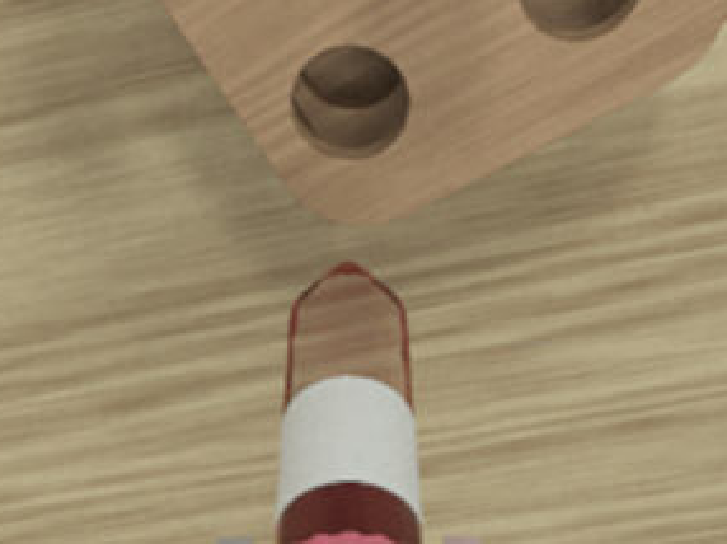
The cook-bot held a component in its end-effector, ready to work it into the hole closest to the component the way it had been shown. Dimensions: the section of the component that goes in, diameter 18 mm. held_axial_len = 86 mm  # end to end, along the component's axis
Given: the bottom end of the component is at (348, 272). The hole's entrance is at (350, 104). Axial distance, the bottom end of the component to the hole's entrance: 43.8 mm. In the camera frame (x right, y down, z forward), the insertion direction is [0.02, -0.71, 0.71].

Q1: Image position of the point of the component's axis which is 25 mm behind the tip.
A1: (348, 359)
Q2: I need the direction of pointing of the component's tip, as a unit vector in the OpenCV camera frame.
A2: [0.00, -0.67, 0.74]
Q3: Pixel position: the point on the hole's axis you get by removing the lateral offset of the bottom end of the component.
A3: (345, 231)
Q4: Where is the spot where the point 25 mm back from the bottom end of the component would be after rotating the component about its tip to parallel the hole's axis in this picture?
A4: (345, 366)
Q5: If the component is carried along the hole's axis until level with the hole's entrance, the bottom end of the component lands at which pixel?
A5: (352, 143)
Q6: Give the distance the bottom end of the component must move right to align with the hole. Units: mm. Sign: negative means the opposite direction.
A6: -0.7
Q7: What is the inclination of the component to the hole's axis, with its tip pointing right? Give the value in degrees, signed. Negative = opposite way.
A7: -1
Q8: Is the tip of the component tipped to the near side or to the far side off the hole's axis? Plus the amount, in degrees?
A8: 3° to the far side
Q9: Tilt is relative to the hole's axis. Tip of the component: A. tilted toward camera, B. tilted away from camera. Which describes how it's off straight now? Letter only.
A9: B
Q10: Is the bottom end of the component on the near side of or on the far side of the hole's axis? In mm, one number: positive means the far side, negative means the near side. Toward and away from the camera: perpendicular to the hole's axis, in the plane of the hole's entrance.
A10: 7.5
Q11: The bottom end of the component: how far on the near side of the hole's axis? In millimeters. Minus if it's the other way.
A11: -7.5
